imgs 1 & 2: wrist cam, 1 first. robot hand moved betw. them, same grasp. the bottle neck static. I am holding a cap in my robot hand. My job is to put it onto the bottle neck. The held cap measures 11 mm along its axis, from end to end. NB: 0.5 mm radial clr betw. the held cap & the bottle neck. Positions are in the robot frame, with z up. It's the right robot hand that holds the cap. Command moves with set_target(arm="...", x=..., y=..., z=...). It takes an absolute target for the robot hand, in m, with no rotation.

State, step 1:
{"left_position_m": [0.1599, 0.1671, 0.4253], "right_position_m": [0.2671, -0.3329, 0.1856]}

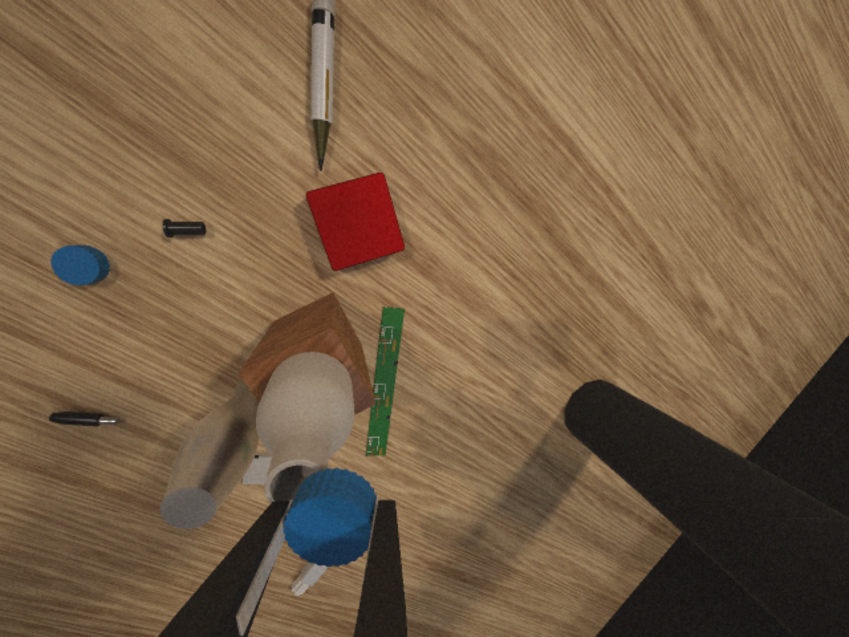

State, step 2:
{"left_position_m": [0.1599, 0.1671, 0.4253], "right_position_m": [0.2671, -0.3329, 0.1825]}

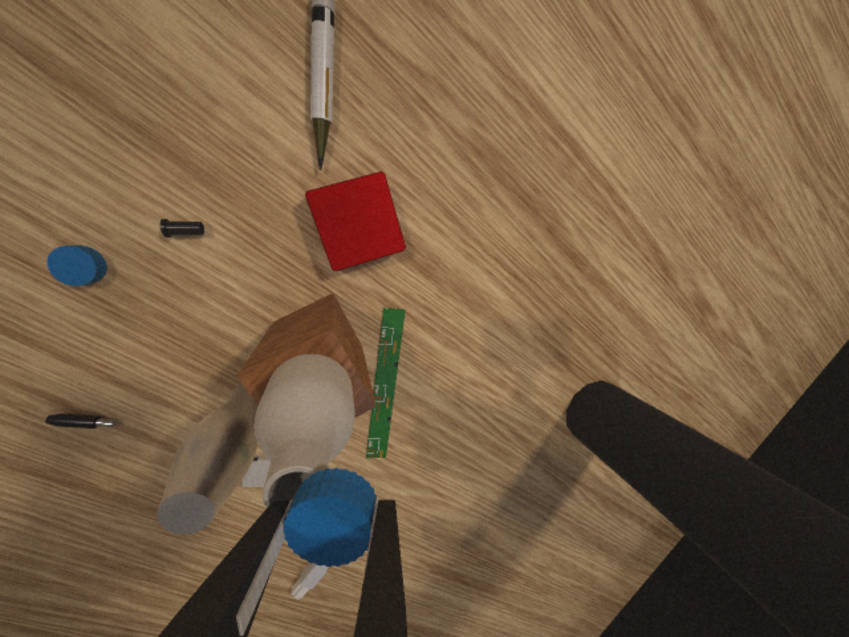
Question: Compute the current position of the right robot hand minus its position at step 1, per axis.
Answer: [0.0000, 0.0000, -0.0031]

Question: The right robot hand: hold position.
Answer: set_target(arm="right", x=0.2671, y=-0.3329, z=0.1825)

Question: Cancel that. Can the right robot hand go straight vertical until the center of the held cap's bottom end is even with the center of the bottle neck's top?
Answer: set_target(arm="right", x=0.2671, y=-0.3329, z=0.1783)
